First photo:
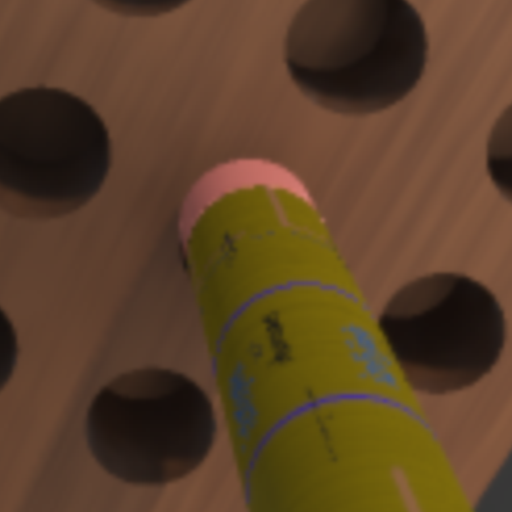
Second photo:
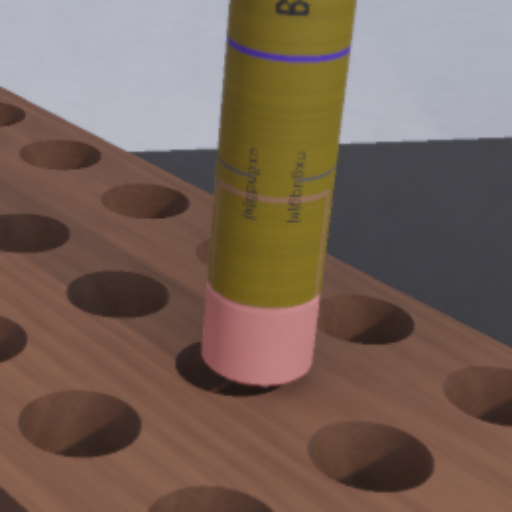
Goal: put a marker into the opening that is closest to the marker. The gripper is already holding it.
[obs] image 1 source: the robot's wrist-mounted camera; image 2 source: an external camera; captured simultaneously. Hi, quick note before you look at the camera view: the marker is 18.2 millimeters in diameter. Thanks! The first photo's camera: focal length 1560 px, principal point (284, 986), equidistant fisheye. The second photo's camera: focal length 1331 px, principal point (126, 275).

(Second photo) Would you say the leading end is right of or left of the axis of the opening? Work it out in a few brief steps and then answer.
Leading end at (256, 360), opening at (231, 366)
Gap along the axis ≈ 2.2 mm
Pushed straight in, it lands at (254, 371)
Its miss has a component of 23.3 px right
Scale that way ≈ 6.03 px/mm
Offset = 23.3 / 6.03 = 3.9 mm
Answer: Right
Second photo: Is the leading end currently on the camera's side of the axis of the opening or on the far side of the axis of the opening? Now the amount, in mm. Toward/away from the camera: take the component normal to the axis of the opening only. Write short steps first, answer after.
The second photo: leading end at (256, 360), opening at (231, 366)
The first photo: leading end at (246, 220), opening at (248, 243)
Let g be the gap along the axis, d the offset away from the second photo's camera, and s the offset to the right in the second photo
s ≈ 3.9 mm
In the second photo it looks 1.5 mm out along the axis: 0.87 g + 0.5 d = 1.5
In the first photo it looks 0.6 mm across the axis (right is positive): -1.0 d - 0.05 s = 0.6
Solving: g = 2.2 mm, d = -0.8 mm
Answer: 0.8 mm to the camera's side
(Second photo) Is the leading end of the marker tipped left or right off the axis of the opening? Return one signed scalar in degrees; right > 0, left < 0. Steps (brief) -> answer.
Leading end at (256, 360)
50 mm back along its center line: (285, 71)
If it were straight, that would be at (287, 68)
The difference has a component of 1.8 px left
At about 6.77 px/mm, that's 1.8 / 6.77 = 0.3 mm
Its tail end leans asin(0.3 / 50) = 0° that way
Answer: 0
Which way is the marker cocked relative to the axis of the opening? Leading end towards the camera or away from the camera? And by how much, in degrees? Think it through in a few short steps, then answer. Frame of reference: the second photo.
If it were straight, the marker would be seen about 61° from end-on
It's seen about 59° from end-on
Its tail end leans 61 - 59 = 2° towards the camera, so its leading end points away from the camera
Answer: 2° away
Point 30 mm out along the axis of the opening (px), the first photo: (268, 314)
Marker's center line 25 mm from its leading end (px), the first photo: (268, 276)
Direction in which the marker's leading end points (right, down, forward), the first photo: [-0.13, -0.69, 0.71]
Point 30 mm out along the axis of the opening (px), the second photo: (248, 201)
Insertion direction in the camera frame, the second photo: [-0.05, 0.89, 0.44]
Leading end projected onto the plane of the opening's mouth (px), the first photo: (245, 216)
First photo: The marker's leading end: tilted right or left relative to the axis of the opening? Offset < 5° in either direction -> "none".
none
